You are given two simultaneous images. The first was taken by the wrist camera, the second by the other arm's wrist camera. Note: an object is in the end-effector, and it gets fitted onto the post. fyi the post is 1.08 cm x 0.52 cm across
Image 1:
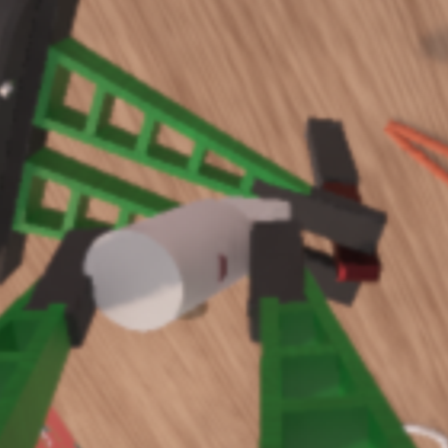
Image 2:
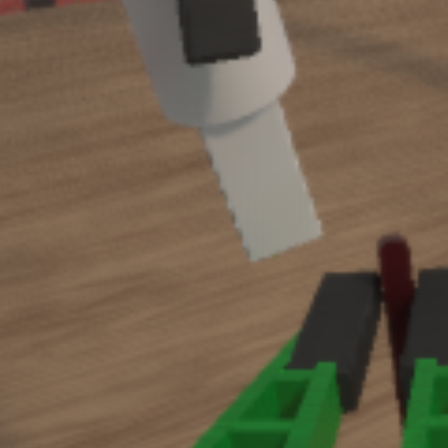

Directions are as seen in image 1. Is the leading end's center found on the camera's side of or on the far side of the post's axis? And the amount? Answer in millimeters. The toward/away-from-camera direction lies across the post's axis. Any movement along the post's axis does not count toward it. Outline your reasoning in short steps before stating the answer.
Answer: Image 1: leading end at [257, 221], post at [360, 276]
Image 2: leading end at [275, 220], post at [391, 237]
Let g be the gap along the axis, d the offset away from image 1's camera, and s the offset to the right in image 1
s ≈ -22.6 mm
In image 1 it looks -18.2 mm out along the axis: 0.52 g + 0.85 d + 0.09 s = -18.2
In image 2 it looks 4.1 mm out along the axis: 0.99 g + 0.04 d + 0.14 s = 4.1
Solving: g = 8.3 mm, d = -24.1 mm
Answer: camera's side, 24.1 mm
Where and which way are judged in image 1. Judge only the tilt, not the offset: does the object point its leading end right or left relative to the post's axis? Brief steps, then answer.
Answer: Leading end at [257, 221]
50 mm back along its center line: [142, 276]
If it were straight, that would be at [262, 343]
The difference has a component of 107.9 px left
At about 5.53 px/mm, that's 107.9 / 5.53 = 19.5 mm
Its rear end leans asin(19.5 / 50) = 23° that way, so its leading end points right
Answer: right
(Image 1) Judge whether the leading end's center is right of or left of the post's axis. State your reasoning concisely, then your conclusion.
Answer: Leading end at [257, 221], post at [360, 276]
Gap along the axis ≈ 8.4 mm
Pushed straight on, it lands at [257, 205]
Its miss has a component of 91.6 px left
Scale that way ≈ 4.05 px/mm
Offset = 91.6 / 4.05 = 22.6 mm
Answer: left
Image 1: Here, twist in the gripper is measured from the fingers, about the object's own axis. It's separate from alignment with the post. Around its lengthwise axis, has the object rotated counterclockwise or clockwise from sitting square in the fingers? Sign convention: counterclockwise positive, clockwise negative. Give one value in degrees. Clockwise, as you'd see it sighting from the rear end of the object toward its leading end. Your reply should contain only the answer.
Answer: -4
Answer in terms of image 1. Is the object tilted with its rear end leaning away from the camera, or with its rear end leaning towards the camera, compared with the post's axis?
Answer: towards
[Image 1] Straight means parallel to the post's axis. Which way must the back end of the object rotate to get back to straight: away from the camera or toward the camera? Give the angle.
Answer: Away from the camera, 17°
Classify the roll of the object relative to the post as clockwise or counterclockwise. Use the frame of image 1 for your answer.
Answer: counterclockwise
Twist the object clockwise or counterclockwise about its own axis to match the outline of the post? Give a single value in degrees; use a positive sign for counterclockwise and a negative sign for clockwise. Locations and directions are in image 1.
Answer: -10
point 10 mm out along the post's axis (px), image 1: [366, 296]
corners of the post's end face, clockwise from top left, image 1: [345, 270], [377, 273], [375, 281], [344, 279]
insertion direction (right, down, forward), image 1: [-0.05, -0.29, 0.96]
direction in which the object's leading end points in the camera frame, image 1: [0.38, -0.05, 0.92]
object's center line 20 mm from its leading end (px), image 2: [232, 98]
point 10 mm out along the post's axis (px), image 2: [384, 179]
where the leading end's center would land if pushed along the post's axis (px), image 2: [283, 279]
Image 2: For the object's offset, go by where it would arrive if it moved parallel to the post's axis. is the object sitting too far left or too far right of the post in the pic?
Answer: too far left
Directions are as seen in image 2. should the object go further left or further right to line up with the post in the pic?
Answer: further right
